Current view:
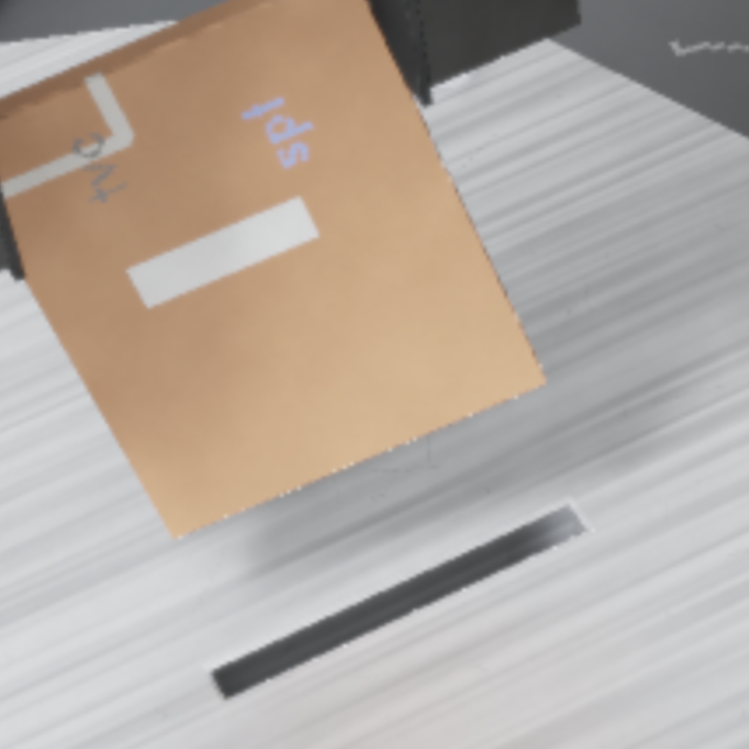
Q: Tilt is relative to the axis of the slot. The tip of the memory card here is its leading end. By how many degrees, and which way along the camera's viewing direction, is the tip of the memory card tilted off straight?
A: 8.3° toward the camera
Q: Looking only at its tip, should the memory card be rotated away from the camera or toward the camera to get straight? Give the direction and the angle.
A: Away from the camera, 8.3°
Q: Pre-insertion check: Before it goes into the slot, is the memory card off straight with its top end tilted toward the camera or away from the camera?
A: Its top end is tilted 8.3° away from the camera.
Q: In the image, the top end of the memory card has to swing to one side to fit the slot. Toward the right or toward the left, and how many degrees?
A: Toward the right, 12.7°
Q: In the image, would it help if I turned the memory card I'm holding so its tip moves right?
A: No
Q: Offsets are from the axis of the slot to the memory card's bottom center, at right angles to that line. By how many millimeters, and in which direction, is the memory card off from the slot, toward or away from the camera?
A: 3.7 mm away from the camera
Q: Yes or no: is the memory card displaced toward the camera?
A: No
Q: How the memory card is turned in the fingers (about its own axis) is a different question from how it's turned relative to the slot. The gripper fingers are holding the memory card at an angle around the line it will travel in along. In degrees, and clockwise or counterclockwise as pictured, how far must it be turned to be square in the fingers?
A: 14.8 degrees, counterclockwise
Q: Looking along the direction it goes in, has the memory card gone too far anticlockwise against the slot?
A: No
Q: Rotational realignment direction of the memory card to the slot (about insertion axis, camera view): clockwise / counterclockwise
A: counterclockwise
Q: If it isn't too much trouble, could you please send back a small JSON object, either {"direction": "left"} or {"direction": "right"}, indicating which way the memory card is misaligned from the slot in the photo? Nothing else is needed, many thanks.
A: {"direction": "left"}
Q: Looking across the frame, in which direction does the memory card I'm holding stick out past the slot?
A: To the left.
